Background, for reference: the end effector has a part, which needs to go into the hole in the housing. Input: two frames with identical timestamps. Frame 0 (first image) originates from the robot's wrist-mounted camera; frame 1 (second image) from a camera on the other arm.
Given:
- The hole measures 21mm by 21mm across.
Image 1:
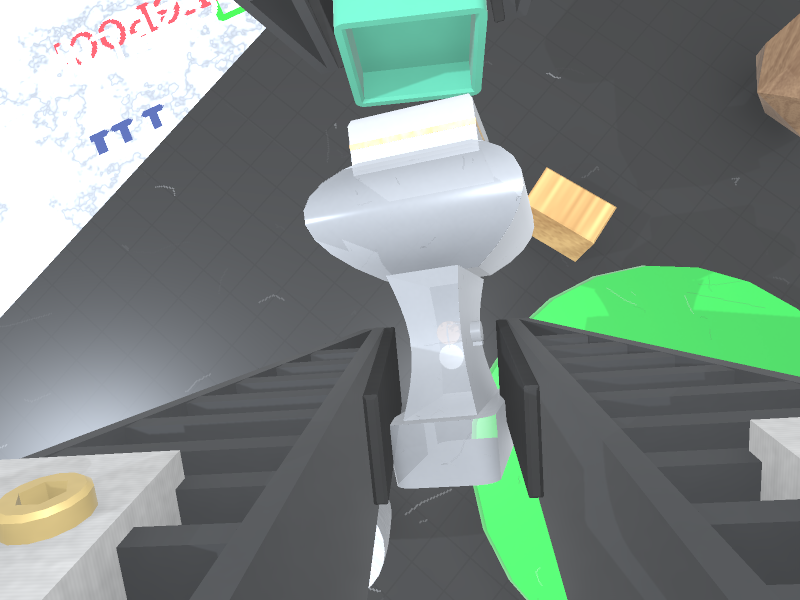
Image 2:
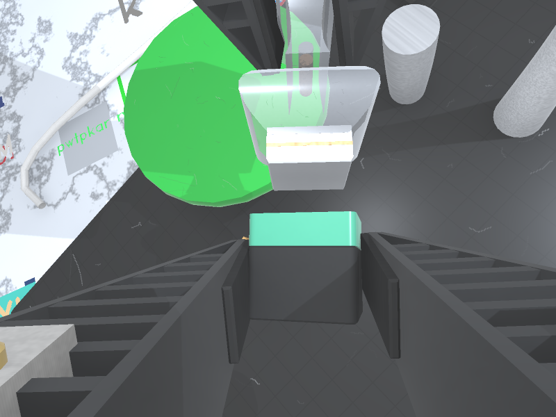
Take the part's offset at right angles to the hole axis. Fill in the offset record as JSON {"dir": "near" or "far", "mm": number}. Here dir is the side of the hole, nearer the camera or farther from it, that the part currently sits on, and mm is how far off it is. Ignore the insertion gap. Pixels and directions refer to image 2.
{"dir": "far", "mm": 2}
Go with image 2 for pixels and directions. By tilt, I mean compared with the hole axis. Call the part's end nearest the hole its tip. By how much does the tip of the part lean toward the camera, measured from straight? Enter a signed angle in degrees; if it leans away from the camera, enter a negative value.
9°
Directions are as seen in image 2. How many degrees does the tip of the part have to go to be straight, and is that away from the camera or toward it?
9°, away from the camera
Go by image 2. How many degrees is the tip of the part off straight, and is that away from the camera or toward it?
9°, toward the camera
